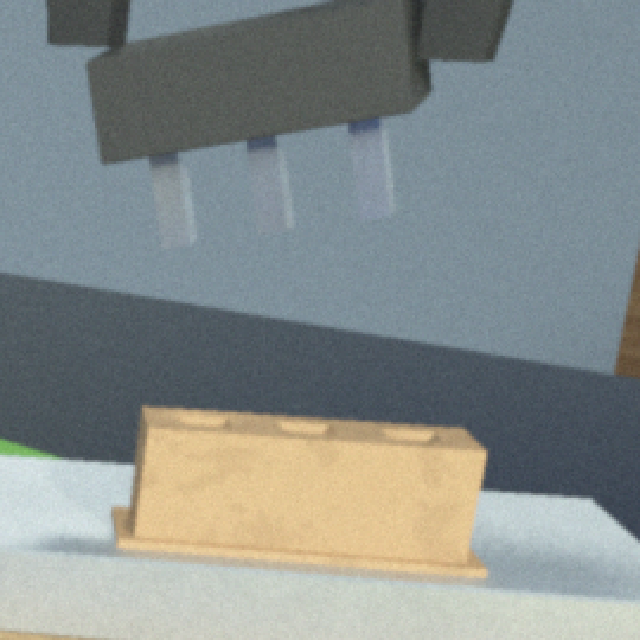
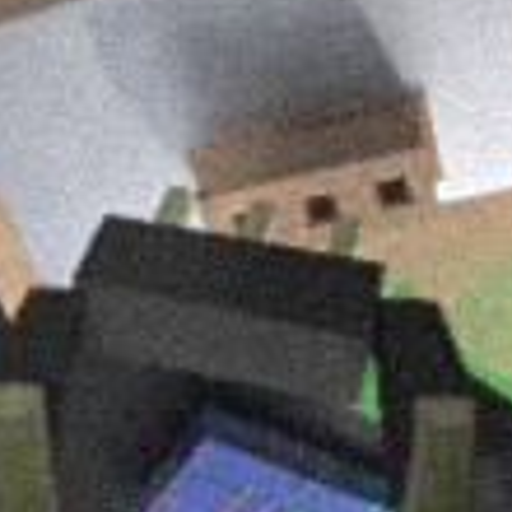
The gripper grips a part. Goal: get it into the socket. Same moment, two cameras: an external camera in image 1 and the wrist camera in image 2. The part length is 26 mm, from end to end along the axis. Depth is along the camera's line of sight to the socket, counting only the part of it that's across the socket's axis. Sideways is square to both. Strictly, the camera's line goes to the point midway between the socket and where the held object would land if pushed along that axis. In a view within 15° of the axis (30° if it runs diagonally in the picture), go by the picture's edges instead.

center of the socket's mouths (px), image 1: (307, 428)
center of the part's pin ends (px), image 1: (276, 229)
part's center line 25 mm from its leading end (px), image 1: (250, 28)
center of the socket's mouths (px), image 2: (320, 209)
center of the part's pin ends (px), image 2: (264, 210)
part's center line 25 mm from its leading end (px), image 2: (218, 340)
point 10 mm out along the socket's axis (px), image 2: (323, 245)
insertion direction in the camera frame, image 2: [0.08, -0.67, 0.74]
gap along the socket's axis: 21.9 mm
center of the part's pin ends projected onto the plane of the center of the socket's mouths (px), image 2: (263, 132)
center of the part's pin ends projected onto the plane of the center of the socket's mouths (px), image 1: (251, 401)

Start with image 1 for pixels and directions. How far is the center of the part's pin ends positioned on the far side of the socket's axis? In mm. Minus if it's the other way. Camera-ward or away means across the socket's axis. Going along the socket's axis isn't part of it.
15.5

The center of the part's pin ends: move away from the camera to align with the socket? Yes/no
no

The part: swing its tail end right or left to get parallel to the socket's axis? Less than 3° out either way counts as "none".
right

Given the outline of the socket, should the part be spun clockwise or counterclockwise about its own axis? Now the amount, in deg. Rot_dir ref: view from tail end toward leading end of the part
counterclockwise, 18°

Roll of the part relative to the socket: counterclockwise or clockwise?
clockwise

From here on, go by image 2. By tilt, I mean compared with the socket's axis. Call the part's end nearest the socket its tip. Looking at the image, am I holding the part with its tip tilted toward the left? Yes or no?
No

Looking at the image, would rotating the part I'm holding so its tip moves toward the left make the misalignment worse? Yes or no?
No
